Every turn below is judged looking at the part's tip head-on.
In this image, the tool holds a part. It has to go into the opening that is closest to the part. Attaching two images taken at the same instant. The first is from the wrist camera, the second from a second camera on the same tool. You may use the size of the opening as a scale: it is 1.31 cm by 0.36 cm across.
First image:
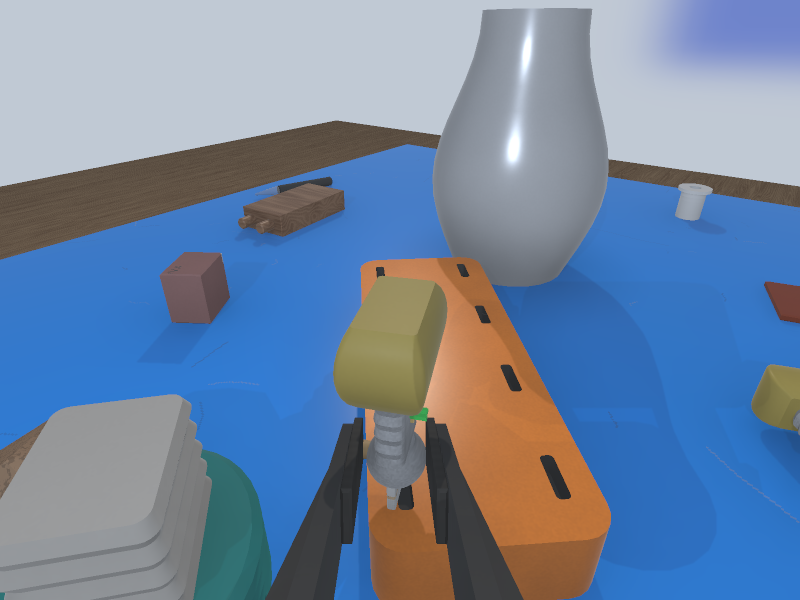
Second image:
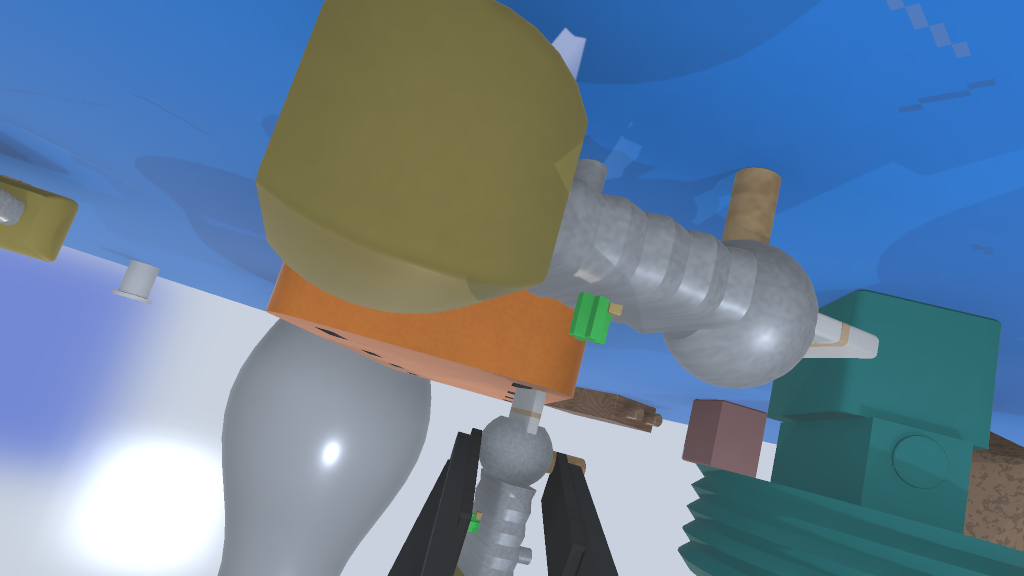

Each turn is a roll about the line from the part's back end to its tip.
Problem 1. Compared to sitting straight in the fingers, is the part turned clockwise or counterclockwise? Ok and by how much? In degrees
13° counterclockwise
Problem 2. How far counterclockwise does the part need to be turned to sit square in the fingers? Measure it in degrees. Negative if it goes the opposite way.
-13
